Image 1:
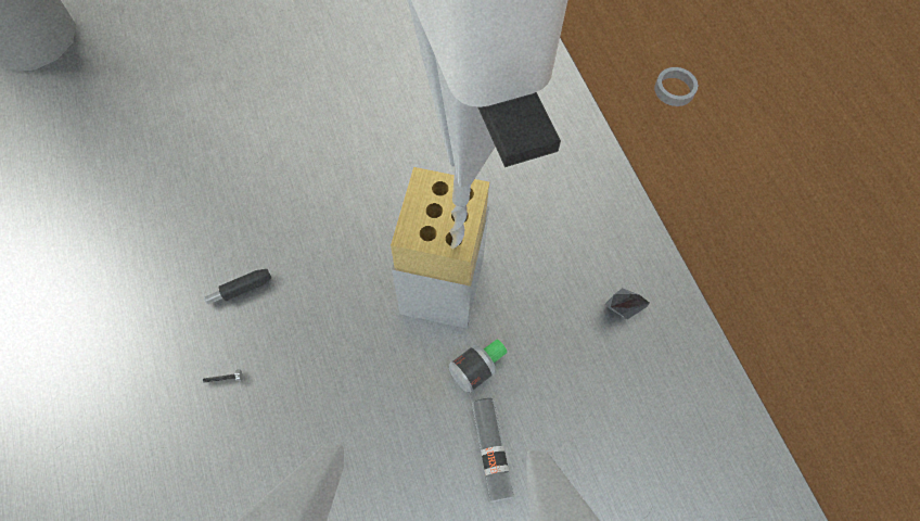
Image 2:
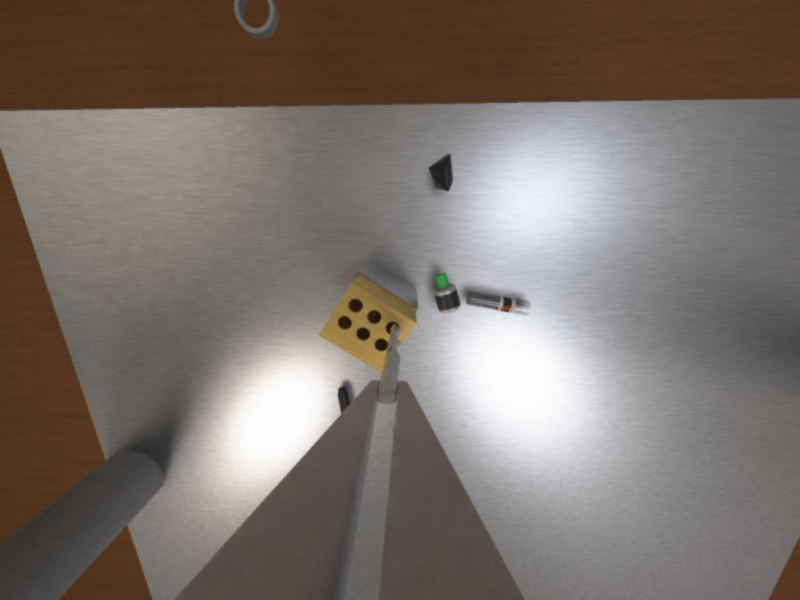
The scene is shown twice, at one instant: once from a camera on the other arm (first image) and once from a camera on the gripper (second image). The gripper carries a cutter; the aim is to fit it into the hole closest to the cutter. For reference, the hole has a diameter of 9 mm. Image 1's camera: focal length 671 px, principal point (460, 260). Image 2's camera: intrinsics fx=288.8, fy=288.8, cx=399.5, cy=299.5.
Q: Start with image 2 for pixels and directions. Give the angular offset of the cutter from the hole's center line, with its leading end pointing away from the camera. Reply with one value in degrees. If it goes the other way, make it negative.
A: +2.3
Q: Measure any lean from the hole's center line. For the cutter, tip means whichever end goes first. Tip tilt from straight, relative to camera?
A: 2.3° away from the camera.
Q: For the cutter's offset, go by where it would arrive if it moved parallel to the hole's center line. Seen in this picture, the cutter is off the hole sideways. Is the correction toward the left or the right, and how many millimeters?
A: Toward the left, 2.7 mm
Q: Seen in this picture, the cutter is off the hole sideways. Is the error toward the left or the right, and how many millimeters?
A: Toward the right, 2.7 mm
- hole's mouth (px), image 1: (454, 238)
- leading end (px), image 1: (455, 243)
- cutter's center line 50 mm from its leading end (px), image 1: (461, 191)
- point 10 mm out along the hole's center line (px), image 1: (454, 229)
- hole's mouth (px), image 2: (392, 328)
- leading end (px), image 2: (397, 328)
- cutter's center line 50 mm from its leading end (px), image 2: (391, 364)
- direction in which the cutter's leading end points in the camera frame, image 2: [0.04, -0.23, 0.97]
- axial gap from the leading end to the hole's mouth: 0.3 mm
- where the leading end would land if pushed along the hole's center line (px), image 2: (397, 328)
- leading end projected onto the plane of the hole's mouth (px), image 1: (455, 243)
